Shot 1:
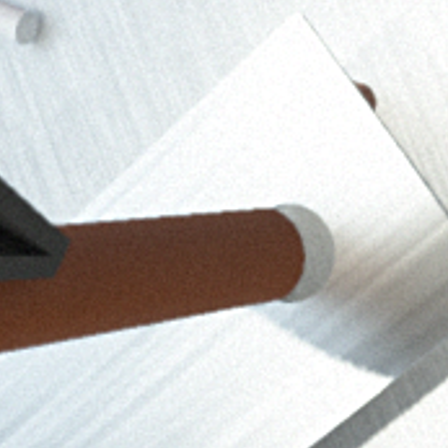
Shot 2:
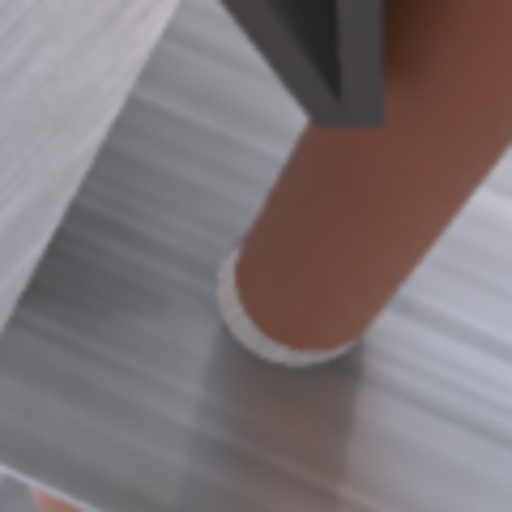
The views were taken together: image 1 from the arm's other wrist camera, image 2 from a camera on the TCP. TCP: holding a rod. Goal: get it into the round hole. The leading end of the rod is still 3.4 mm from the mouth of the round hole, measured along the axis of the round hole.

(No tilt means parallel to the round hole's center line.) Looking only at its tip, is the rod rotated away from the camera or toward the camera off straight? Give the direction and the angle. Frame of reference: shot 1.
Toward the camera, 7°
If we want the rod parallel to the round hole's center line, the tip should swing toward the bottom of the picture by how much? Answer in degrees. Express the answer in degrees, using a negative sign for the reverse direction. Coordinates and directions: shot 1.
4
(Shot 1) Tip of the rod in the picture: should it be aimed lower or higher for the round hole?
lower
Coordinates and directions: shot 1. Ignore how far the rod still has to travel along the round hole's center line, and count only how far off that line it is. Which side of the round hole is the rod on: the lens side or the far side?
the far side
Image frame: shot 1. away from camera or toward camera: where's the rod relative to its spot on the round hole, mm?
away from camera, 0.9 mm
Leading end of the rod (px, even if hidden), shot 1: (267, 254)
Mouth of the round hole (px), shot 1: (289, 253)
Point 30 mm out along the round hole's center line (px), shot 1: (140, 255)
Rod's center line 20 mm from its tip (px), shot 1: (146, 271)
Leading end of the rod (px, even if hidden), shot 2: (308, 280)
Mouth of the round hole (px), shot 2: (296, 289)
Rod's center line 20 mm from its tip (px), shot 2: (375, 178)
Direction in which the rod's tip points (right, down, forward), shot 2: [-0.17, 0.24, 0.96]
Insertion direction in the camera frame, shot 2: [-0.05, 0.32, 0.95]
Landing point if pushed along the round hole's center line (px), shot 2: (305, 300)
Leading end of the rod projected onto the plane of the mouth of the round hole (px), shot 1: (281, 254)
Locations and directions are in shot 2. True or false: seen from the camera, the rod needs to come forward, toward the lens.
False
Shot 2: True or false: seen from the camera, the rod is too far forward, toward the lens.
True
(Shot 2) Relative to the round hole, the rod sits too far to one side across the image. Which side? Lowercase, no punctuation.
right
